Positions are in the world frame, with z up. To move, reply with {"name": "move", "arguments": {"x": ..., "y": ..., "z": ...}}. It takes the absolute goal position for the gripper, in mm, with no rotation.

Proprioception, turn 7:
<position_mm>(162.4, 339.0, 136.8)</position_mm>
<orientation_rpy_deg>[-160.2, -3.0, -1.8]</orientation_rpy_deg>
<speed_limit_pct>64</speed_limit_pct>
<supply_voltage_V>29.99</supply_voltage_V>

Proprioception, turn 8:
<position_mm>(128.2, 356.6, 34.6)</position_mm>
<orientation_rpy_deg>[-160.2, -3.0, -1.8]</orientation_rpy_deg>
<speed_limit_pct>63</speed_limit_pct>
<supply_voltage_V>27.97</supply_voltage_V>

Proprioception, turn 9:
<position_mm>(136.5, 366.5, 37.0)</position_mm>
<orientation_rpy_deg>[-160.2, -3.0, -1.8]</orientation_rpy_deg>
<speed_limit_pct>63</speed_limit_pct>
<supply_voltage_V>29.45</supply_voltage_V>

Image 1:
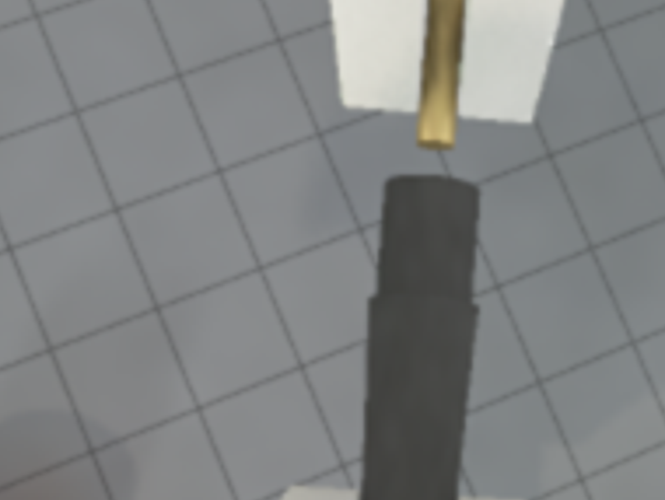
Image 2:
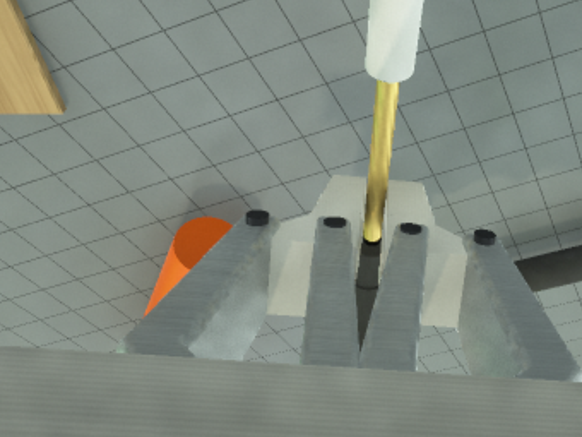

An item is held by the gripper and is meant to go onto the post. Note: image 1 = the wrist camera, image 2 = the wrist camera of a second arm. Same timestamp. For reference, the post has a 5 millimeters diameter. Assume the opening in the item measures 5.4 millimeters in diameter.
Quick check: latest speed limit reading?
63%
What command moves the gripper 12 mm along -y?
{"name": "move", "arguments": {"x": 136.5, "y": 354.5, "z": 37.0}}
